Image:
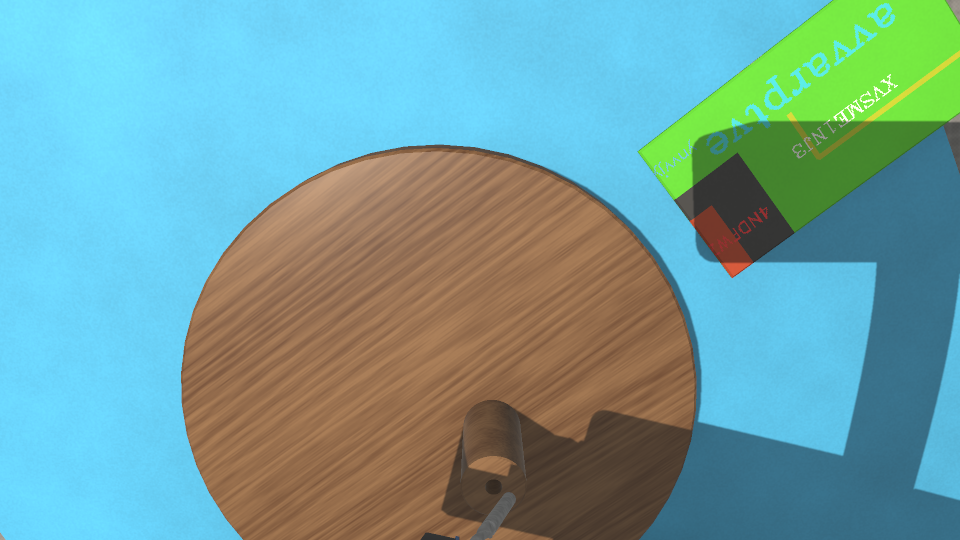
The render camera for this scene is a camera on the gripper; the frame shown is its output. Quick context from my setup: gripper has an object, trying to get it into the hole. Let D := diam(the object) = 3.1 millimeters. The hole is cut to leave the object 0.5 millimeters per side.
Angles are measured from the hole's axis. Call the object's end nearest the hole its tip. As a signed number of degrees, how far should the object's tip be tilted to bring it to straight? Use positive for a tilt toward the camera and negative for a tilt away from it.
+19°
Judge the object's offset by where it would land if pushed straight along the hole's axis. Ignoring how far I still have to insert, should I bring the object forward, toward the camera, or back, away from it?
I should bring it back.
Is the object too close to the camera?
Yes.
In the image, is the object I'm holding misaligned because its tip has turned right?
Yes
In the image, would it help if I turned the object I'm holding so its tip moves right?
No
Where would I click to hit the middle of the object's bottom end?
[509, 498]
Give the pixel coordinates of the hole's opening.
[493, 487]
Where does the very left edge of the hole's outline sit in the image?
[485, 487]
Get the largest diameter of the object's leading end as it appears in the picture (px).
14 px
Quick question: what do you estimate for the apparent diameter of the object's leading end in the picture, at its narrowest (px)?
13 px
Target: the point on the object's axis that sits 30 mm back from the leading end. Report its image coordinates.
[483, 535]
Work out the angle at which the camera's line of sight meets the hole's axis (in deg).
30°
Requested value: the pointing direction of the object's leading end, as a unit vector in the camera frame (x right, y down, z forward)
[0.20, 0.07, 0.98]
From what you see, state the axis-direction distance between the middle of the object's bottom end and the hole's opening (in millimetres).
7.8 mm
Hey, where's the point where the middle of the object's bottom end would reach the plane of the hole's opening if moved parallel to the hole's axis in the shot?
[508, 480]
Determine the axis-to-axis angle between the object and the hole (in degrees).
21°
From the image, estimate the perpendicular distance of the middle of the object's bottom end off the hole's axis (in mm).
3.8 mm
